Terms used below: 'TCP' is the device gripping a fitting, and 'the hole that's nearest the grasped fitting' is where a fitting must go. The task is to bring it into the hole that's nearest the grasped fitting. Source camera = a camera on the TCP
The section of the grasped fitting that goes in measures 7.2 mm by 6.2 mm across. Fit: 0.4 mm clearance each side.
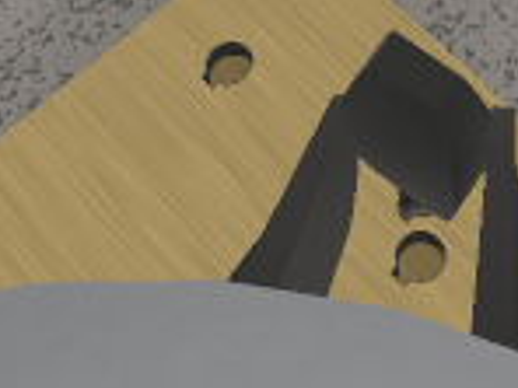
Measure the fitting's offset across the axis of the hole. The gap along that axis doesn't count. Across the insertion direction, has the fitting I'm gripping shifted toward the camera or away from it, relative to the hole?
It has shifted toward the camera.

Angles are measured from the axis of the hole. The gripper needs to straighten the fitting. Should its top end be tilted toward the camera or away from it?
away

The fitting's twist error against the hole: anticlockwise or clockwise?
The twist error is anticlockwise.

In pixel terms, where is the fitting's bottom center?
(421, 195)

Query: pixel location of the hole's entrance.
(420, 256)

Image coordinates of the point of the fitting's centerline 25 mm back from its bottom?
(419, 148)

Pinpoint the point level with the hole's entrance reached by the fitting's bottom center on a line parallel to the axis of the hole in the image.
(424, 267)

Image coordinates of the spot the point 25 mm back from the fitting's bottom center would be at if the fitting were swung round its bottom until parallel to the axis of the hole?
(418, 109)

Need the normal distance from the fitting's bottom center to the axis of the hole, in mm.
1.7
